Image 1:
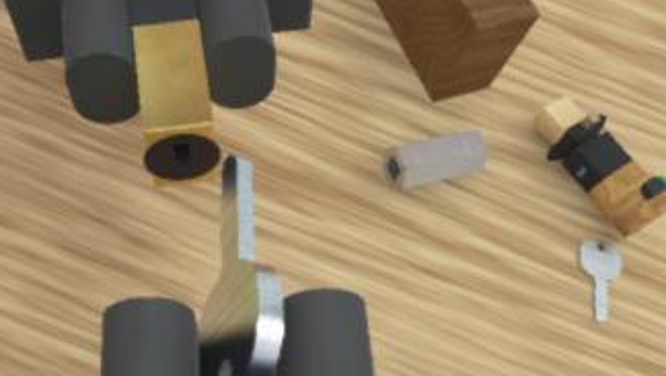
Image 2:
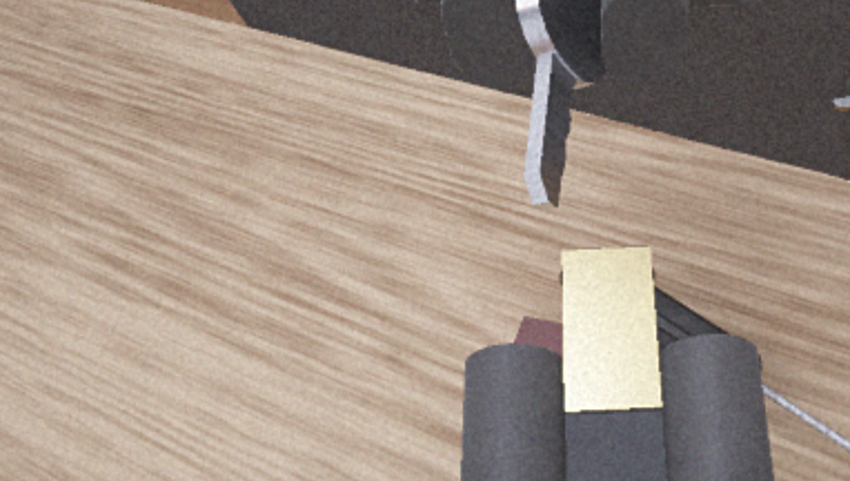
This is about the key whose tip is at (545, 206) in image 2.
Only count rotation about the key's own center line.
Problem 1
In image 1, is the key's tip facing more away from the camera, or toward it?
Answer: away

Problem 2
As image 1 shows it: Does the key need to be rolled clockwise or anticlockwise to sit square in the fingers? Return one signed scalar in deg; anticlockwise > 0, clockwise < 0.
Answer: +27
